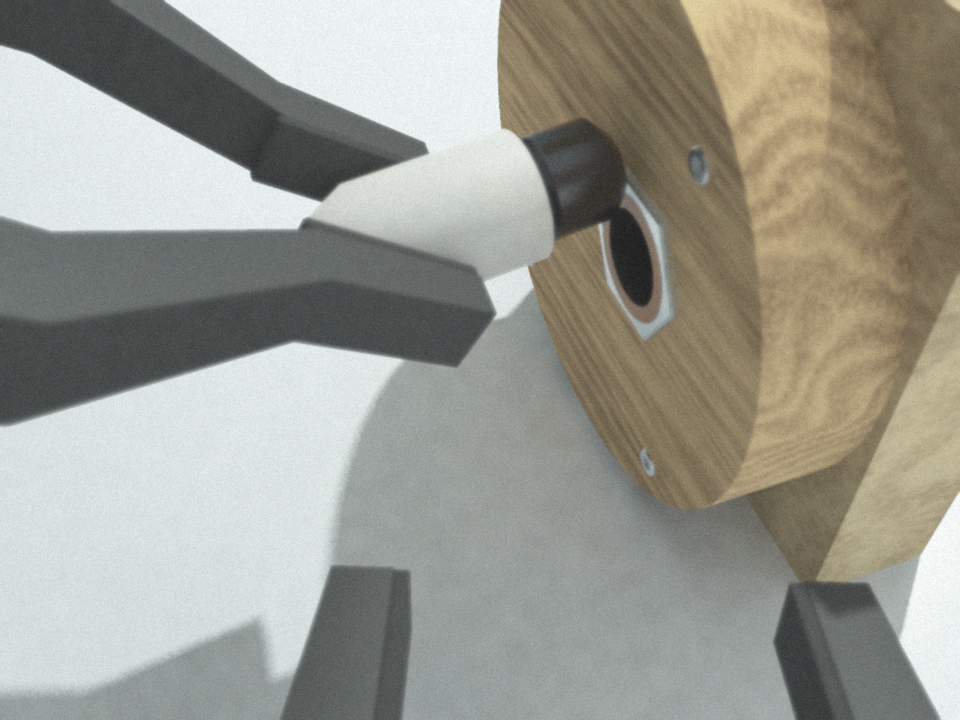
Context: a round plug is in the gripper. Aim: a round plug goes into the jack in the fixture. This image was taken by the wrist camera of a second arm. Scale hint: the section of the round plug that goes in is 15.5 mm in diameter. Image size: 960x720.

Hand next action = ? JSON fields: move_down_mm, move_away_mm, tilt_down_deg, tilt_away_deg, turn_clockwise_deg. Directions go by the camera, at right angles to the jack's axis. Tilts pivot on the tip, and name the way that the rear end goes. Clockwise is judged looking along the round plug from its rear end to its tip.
{"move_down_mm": 14.3, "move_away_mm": 4.8, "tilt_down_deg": -6, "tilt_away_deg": 3, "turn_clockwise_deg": 0}
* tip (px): (607, 164)
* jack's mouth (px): (630, 257)
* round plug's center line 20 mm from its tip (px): (484, 208)
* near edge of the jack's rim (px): (650, 255)
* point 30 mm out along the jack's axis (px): (445, 306)
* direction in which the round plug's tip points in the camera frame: [0.90, -0.36, 0.23]
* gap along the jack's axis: 2.2 mm
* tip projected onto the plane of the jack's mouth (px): (621, 161)
